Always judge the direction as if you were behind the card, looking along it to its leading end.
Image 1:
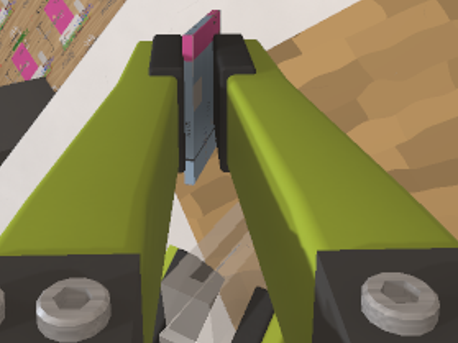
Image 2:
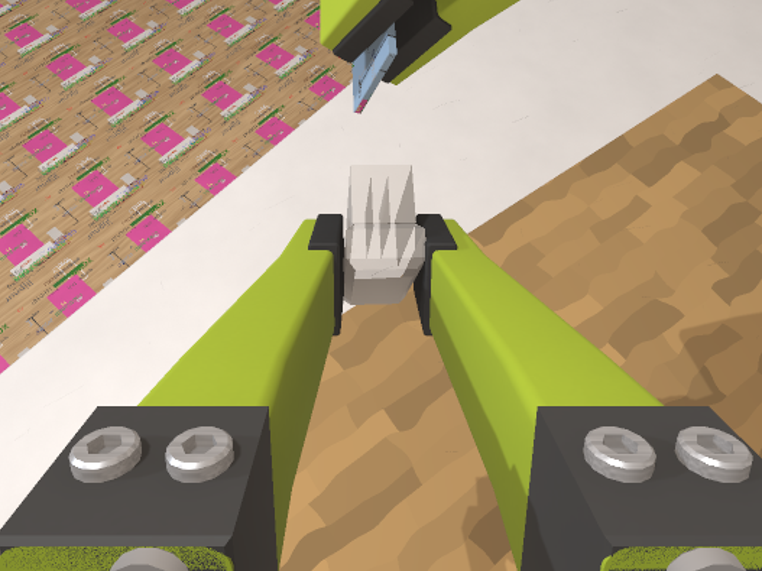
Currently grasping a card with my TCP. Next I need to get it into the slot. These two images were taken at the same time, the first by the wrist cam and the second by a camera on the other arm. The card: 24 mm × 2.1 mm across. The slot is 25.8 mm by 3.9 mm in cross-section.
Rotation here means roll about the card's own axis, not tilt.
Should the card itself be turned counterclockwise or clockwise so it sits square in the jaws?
counterclockwise
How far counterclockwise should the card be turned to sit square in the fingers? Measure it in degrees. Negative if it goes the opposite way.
17
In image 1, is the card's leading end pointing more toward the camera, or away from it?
away
